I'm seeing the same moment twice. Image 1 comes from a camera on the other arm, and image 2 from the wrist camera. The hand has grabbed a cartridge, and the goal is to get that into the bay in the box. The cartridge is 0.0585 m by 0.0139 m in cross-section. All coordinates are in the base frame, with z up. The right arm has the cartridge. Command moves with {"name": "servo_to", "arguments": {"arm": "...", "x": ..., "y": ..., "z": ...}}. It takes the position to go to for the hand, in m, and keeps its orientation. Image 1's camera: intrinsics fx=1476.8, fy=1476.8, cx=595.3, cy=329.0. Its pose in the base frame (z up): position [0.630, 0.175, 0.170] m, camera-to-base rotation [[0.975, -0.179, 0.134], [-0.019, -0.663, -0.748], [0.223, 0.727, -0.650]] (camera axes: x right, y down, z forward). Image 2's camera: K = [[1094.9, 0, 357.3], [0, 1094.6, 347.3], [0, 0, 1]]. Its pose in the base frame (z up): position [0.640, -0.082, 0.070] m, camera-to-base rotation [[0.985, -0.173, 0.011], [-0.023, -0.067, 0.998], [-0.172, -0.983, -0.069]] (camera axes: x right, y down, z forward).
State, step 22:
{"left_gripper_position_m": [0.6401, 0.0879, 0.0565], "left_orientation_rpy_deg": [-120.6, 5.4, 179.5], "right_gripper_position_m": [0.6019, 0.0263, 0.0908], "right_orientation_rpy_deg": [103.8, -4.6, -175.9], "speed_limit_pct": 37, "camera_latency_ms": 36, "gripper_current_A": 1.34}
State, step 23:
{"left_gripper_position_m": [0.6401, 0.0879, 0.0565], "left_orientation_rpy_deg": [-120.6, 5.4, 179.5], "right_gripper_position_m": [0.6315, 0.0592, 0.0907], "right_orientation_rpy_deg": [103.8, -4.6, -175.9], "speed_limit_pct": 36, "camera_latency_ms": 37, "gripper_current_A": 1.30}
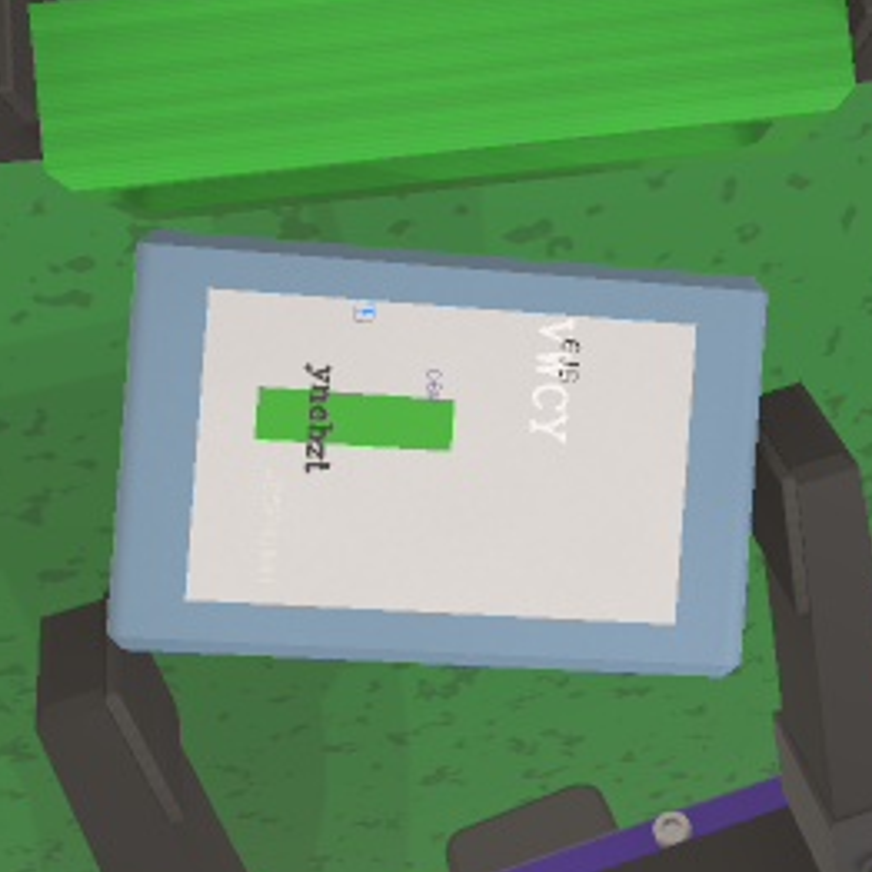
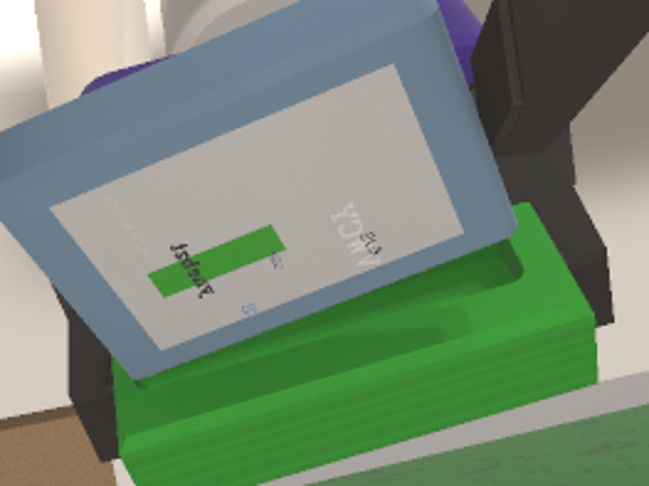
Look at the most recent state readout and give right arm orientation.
[103.8, -4.6, -175.9]
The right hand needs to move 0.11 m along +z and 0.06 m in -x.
{"name": "servo_to", "arguments": {"arm": "right", "x": 0.5715, "y": 0.0592, "z": 0.2007}}
